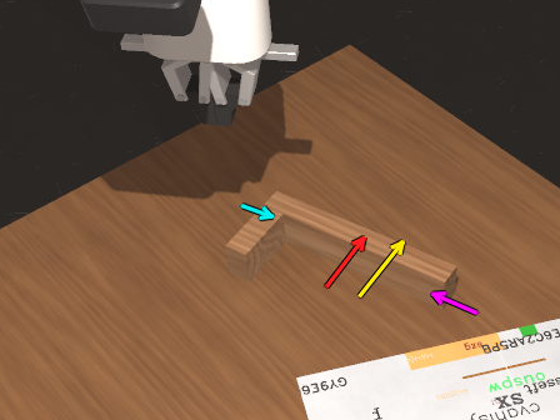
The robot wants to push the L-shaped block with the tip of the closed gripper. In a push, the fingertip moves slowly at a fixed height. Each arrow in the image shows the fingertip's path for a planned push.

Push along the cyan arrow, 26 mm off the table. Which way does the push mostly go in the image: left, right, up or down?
right

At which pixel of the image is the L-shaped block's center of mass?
[333, 247]

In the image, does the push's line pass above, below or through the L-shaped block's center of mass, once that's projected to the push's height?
Through it

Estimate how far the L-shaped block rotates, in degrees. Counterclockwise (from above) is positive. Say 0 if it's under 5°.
0
